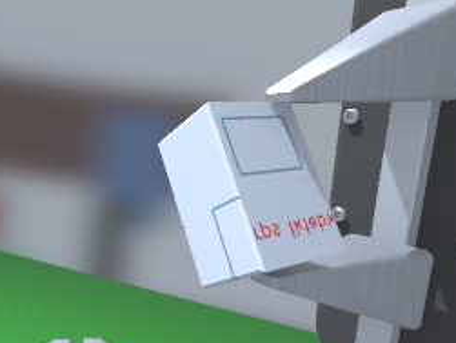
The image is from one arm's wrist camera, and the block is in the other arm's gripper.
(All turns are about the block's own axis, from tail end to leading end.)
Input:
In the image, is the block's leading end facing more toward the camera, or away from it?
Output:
toward
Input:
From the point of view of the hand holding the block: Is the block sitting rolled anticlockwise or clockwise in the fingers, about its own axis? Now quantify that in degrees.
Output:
29.4 degrees clockwise
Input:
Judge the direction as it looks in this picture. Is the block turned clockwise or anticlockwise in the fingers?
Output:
anticlockwise
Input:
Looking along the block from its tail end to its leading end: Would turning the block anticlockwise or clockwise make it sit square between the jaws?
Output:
anticlockwise
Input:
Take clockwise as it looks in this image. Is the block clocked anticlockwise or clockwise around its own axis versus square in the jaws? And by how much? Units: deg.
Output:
29.4 degrees anticlockwise
